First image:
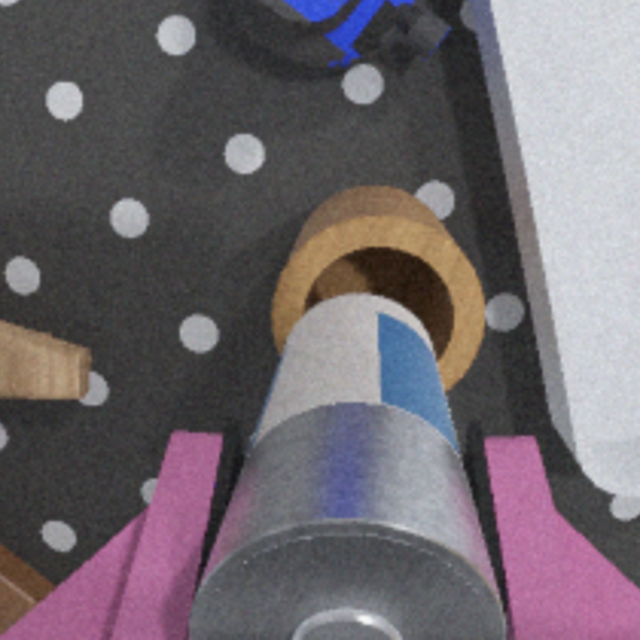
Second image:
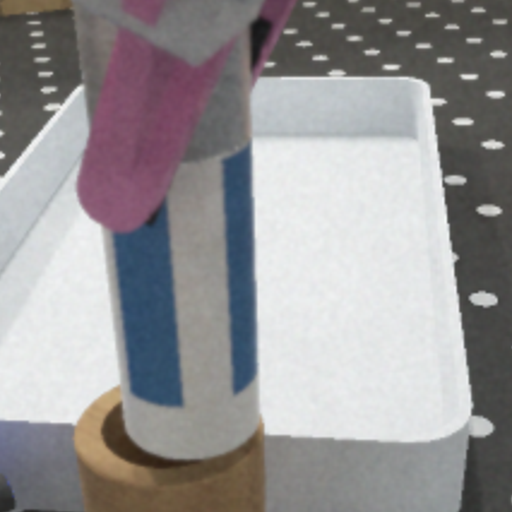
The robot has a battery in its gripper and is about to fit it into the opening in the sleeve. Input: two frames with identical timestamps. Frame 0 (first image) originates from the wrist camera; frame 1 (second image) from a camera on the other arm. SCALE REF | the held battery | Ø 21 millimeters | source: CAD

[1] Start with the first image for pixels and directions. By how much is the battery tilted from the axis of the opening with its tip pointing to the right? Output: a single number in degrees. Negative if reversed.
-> 1
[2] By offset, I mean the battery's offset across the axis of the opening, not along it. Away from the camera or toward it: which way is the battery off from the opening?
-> away
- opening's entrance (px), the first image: [378, 319]
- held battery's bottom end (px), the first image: [358, 363]
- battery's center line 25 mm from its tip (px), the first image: [356, 425]
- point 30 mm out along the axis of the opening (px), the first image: [384, 382]
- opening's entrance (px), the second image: [168, 424]
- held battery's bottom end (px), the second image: [192, 417]
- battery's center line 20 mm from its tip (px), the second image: [184, 307]
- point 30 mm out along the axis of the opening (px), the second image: [154, 259]
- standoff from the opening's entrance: 4.6 mm
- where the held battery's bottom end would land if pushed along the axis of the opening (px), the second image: [194, 441]
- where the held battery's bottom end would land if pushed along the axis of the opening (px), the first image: [358, 354]
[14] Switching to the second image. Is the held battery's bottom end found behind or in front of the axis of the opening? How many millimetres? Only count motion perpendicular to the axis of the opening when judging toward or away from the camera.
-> in front, 4.8 mm
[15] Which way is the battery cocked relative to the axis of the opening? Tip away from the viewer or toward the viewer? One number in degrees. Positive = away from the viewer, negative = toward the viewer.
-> 1
